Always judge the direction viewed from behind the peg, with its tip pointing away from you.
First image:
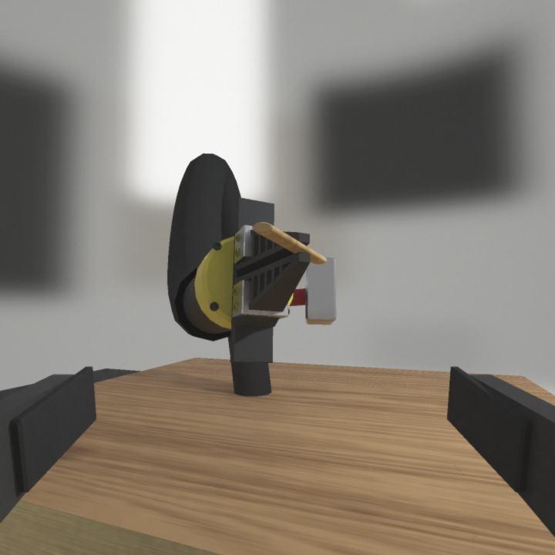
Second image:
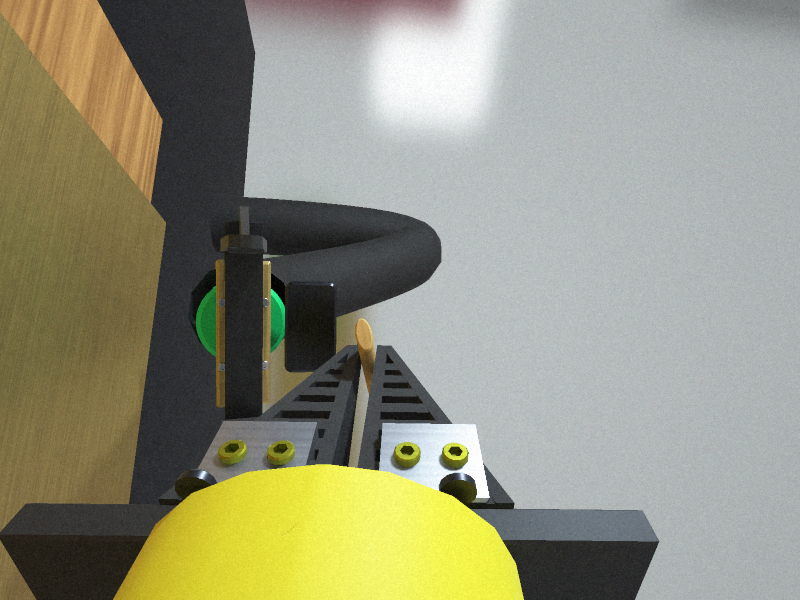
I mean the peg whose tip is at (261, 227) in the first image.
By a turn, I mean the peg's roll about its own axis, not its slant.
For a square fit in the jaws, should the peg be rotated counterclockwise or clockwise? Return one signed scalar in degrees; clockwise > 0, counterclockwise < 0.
13.2
